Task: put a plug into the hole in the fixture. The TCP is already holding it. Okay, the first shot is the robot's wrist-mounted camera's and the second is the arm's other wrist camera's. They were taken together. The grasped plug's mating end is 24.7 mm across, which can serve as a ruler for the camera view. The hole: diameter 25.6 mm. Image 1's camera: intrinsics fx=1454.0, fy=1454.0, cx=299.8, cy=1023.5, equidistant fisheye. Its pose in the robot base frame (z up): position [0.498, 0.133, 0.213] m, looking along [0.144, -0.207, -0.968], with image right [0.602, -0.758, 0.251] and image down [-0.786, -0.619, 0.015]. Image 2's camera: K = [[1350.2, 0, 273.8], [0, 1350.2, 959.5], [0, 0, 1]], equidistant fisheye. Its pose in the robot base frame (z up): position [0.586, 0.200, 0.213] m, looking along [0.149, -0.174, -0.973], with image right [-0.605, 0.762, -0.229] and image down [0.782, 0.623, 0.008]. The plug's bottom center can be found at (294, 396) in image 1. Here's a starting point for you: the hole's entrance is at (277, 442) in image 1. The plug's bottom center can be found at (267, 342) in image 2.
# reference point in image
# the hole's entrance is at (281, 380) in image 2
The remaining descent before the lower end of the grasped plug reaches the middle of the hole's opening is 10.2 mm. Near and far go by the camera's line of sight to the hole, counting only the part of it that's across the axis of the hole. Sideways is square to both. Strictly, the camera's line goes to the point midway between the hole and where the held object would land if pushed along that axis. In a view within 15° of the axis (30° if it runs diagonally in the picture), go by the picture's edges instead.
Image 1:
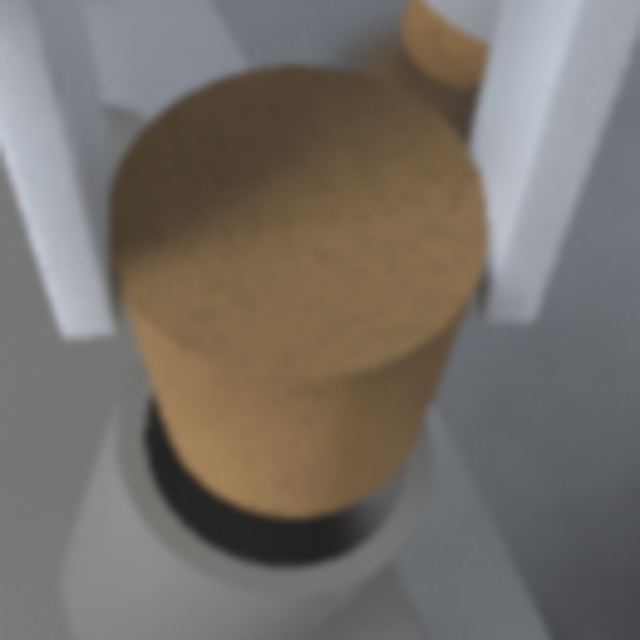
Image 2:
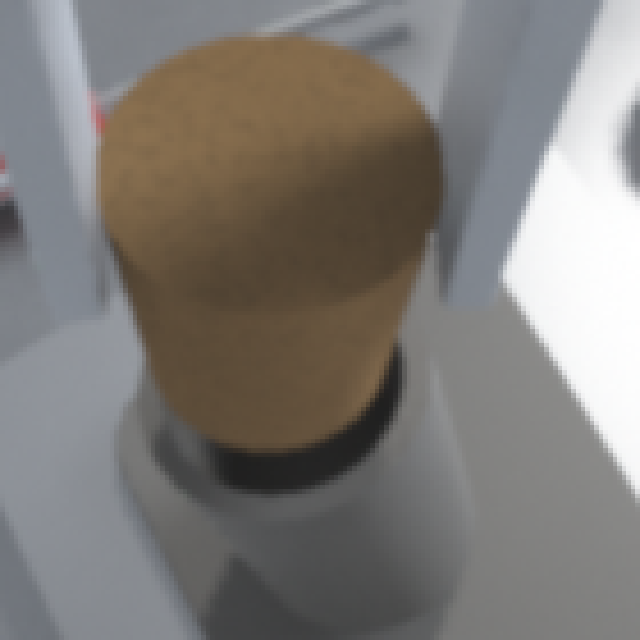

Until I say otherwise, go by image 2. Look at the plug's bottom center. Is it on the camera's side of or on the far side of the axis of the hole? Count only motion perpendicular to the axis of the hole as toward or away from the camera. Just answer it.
Camera's side
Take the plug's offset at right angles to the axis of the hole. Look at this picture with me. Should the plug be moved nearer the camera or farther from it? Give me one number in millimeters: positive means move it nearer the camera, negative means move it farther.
-0.8 mm
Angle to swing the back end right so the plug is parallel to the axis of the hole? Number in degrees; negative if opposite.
-12
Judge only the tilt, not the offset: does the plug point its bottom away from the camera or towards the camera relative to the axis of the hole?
Away
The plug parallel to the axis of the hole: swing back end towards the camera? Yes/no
No
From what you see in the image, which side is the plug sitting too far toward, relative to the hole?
The right
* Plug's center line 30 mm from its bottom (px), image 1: (298, 226)
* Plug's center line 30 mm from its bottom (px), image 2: (269, 178)
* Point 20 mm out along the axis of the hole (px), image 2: (230, 295)
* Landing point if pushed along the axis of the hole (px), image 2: (290, 383)
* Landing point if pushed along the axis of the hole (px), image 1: (267, 437)
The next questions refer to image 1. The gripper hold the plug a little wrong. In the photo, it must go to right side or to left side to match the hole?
Right side
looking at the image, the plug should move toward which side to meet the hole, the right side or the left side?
the right side
